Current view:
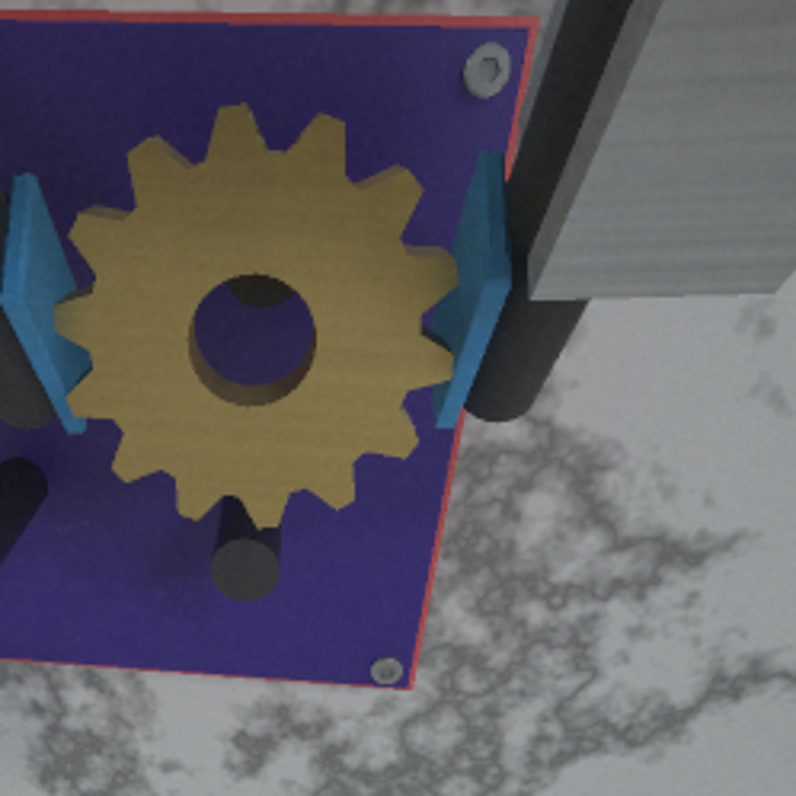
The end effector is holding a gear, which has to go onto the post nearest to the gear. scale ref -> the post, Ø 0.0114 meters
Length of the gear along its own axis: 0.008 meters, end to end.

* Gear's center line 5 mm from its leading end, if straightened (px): (252, 335)
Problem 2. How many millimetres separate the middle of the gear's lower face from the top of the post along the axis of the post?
Unclear from nearly end-on: roughly 23 to 36 mm. A side view would settle it.
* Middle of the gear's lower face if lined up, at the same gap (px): (255, 295)
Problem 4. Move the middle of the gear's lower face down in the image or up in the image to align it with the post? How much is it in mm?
Up, 3.1 mm
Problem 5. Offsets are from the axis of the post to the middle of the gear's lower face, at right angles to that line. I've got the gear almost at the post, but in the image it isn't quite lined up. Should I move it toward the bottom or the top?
top
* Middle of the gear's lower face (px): (253, 325)
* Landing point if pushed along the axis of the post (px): (261, 287)
